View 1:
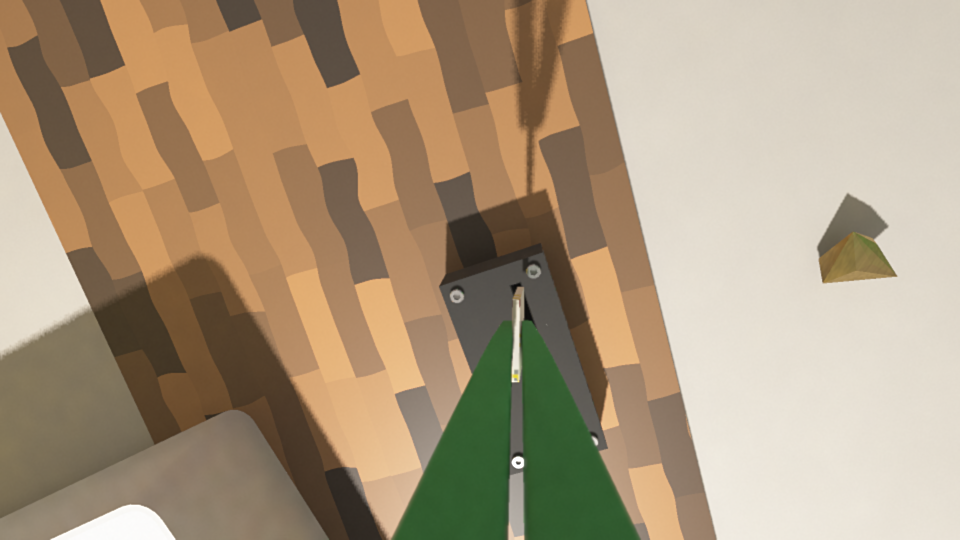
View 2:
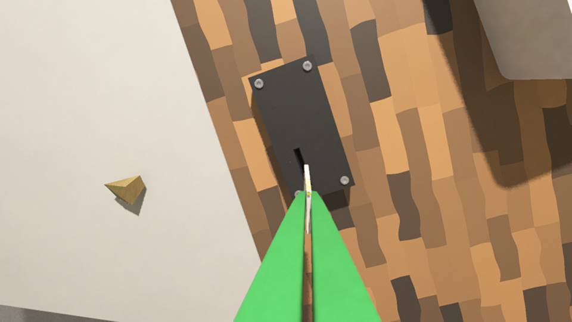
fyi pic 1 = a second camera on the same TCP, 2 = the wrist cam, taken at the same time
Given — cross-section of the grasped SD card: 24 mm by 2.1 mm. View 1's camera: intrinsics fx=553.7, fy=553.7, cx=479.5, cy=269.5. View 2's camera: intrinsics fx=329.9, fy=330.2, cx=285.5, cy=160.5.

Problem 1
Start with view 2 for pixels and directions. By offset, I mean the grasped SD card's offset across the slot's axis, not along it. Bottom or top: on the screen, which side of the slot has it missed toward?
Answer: bottom
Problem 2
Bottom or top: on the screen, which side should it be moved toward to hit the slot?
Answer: top
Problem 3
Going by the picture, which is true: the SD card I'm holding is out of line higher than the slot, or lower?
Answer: lower
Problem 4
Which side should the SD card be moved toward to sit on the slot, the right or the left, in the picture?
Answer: left
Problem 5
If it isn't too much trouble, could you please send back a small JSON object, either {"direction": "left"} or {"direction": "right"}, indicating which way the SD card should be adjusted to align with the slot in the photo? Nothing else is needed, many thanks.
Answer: {"direction": "left"}
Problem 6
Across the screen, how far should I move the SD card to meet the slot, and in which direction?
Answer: 2 mm to the left
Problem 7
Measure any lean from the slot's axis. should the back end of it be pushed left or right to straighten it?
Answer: left
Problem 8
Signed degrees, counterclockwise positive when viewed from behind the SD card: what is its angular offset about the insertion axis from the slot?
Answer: -19
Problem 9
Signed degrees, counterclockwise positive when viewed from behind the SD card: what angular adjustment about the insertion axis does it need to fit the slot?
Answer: +19
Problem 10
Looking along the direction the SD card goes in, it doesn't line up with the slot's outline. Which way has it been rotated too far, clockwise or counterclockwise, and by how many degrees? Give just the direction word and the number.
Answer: clockwise 19
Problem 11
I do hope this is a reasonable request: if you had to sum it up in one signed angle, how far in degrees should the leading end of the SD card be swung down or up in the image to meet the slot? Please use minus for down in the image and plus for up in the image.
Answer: -9°
